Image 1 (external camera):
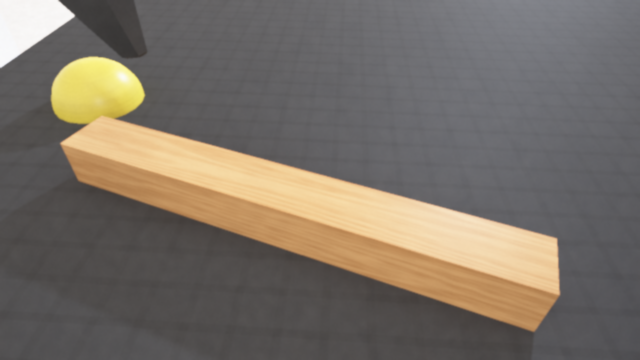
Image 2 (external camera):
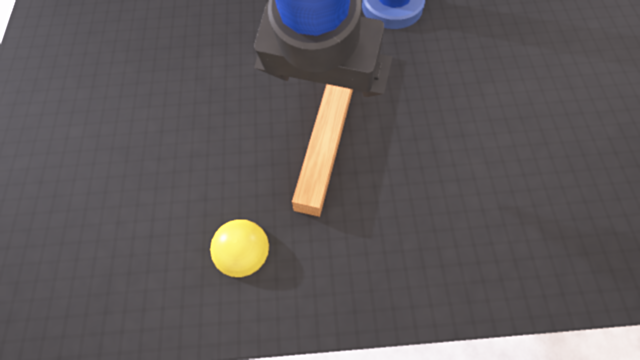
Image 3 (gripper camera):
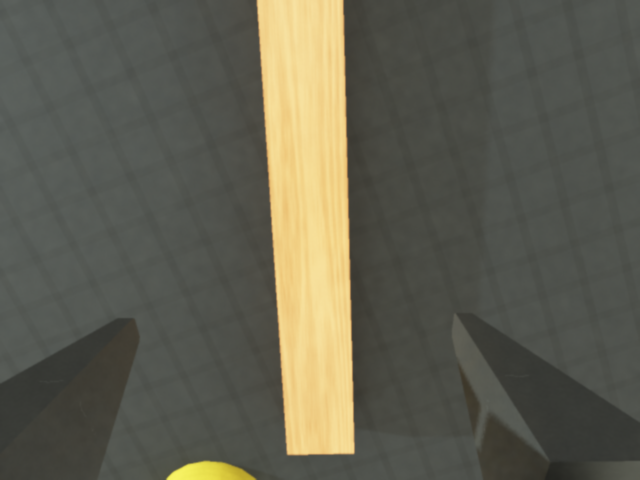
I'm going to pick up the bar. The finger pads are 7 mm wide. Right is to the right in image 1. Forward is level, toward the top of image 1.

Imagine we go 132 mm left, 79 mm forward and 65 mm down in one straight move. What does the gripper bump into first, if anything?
Nothing
